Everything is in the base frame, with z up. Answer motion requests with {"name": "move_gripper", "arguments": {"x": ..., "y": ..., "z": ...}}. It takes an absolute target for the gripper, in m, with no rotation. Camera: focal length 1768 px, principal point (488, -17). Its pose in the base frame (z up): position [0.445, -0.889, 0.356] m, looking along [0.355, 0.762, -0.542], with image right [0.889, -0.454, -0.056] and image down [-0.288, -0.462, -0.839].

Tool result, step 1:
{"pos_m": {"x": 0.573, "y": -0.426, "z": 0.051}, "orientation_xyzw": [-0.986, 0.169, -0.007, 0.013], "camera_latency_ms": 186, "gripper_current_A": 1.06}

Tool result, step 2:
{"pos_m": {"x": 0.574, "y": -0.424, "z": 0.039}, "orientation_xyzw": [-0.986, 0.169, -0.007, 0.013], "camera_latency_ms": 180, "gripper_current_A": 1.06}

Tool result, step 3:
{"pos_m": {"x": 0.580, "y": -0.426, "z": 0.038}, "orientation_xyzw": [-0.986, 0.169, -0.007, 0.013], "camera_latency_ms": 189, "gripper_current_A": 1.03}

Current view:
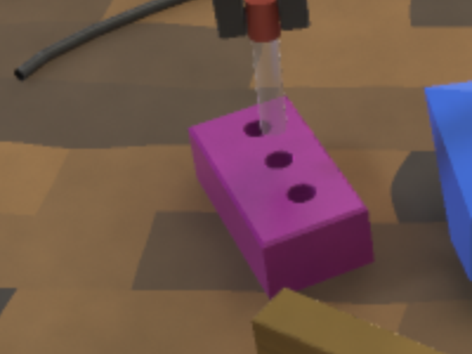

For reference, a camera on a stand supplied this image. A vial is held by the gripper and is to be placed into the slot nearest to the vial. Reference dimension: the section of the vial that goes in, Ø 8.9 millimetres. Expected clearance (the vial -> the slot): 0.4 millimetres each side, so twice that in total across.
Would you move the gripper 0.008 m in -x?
{"name": "move_gripper", "arguments": {"x": 0.572, "y": -0.426, "z": 0.038}}

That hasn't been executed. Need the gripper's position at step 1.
{"x": 0.573, "y": -0.426, "z": 0.051}
